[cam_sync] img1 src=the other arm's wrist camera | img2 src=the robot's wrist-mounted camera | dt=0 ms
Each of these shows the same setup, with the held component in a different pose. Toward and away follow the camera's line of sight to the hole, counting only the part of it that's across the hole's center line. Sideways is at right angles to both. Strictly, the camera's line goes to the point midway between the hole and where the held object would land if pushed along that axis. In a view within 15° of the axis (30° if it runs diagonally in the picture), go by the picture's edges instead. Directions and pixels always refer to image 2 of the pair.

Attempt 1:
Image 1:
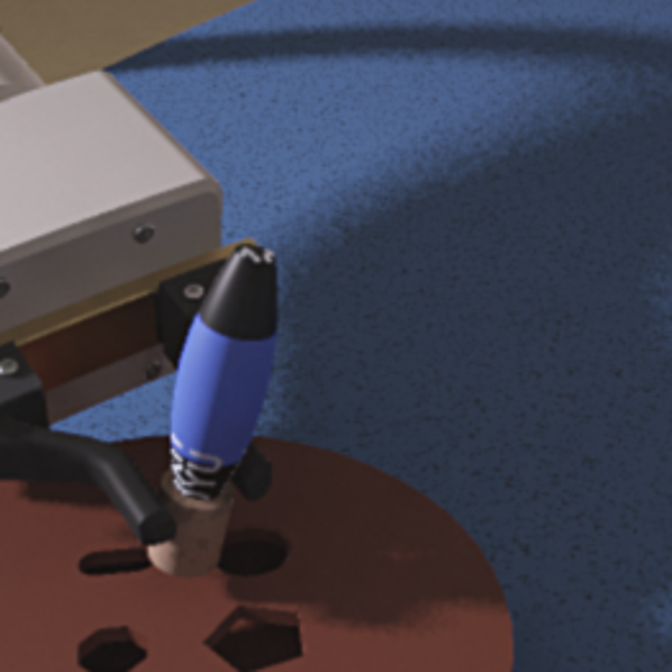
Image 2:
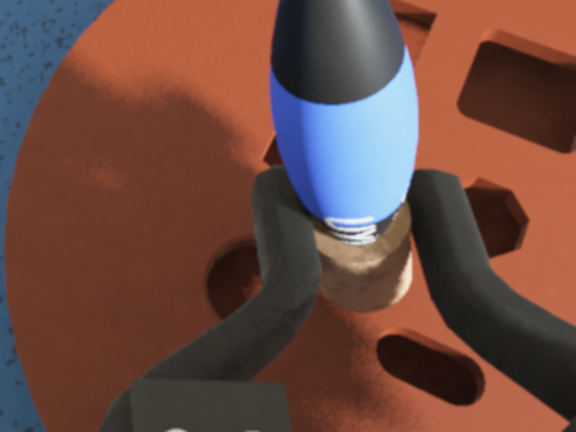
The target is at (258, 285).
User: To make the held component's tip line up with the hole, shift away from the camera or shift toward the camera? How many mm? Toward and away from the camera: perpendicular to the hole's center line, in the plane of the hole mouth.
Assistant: Toward, 8.0 mm

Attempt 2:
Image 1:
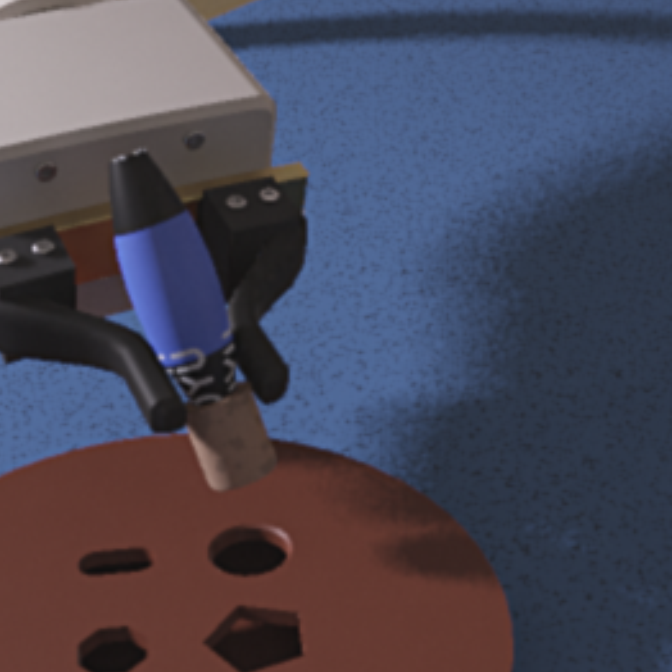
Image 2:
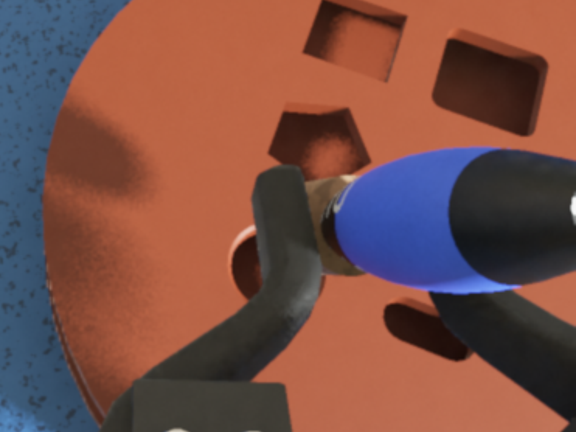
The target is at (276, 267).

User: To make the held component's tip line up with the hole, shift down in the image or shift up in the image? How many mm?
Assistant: Down, 0.3 mm

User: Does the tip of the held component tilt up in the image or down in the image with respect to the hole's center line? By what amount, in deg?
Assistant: Up, 19°
